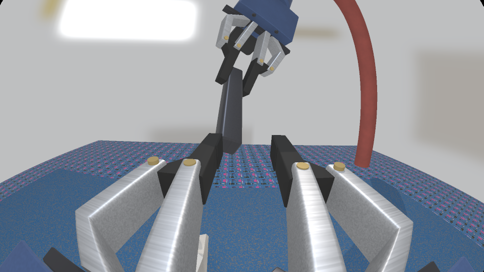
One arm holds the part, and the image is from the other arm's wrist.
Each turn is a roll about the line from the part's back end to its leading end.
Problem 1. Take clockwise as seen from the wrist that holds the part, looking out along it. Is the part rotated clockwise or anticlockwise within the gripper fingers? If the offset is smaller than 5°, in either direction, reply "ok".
clockwise
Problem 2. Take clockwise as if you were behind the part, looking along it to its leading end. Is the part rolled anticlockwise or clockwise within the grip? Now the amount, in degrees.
12° clockwise
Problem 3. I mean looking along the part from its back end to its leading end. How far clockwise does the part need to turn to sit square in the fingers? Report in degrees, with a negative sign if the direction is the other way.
-12
